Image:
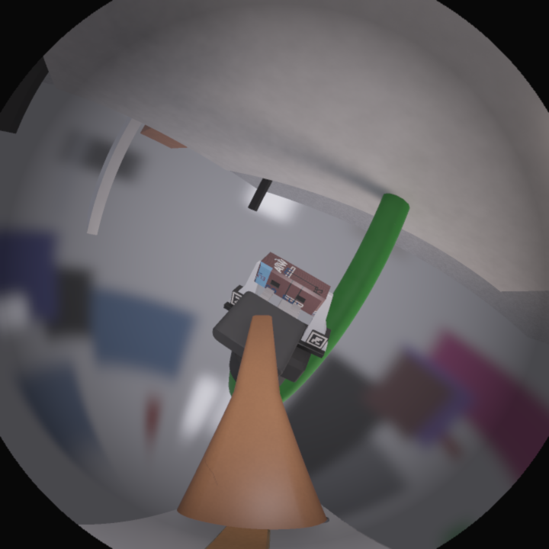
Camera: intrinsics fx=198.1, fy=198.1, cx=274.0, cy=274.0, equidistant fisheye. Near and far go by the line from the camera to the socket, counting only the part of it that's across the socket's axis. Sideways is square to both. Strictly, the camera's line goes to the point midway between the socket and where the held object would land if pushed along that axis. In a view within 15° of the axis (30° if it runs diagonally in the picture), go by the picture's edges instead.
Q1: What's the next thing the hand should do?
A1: It's lined up and straight, so push it straight in.

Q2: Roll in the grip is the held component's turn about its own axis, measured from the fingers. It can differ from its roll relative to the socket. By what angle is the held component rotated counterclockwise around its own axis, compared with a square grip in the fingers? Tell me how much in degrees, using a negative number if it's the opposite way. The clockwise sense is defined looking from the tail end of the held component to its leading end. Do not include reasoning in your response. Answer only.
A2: -18.2

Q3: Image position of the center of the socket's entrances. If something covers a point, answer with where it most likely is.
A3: [287, 291]

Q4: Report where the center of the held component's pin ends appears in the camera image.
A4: [283, 298]

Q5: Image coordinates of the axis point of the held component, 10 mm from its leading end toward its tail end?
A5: [277, 307]

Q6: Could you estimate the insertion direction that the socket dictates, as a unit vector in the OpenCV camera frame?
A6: [0.43, -0.52, 0.73]

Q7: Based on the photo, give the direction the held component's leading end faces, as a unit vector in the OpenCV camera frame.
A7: [0.44, -0.53, 0.73]

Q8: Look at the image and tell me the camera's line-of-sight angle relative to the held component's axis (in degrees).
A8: 47.3

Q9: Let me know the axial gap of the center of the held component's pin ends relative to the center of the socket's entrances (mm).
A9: 7.9

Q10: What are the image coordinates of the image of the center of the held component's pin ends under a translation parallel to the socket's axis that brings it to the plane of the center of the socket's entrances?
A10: [287, 291]

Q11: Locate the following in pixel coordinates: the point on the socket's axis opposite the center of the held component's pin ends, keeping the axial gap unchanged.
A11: [283, 298]

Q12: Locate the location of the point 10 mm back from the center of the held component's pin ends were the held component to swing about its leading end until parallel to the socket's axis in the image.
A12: [277, 307]
